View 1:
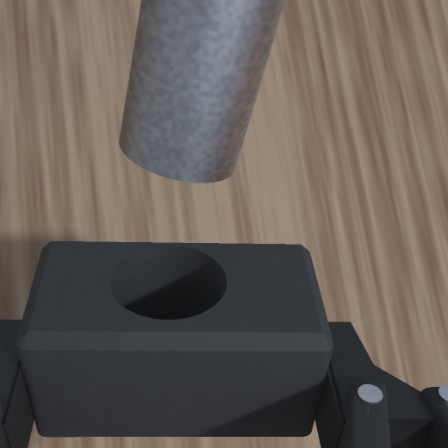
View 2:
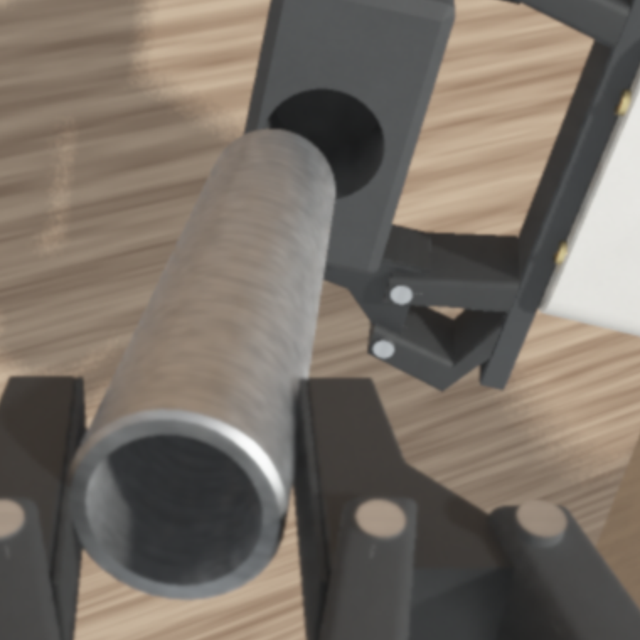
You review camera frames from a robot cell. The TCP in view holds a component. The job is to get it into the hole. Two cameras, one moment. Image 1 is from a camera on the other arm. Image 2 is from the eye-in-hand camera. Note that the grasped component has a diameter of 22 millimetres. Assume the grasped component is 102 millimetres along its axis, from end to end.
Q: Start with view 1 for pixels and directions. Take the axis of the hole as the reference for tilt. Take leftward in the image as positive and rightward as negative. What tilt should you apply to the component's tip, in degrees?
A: -12°
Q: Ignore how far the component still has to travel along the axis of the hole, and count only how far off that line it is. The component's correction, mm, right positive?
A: -1.8 mm
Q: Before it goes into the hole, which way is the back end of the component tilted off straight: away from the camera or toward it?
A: The back end is tilted 2° away from the camera.
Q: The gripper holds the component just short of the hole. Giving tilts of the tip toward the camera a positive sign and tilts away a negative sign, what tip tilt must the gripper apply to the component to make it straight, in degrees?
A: -2°
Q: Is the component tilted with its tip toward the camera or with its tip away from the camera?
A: It's tilted 2° with its tip toward the camera.
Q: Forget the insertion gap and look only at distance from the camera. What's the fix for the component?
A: Move it toward the camera.
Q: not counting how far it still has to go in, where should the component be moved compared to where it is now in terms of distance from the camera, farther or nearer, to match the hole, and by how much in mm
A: nearer, 7.9 mm
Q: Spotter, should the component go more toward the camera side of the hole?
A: Yes
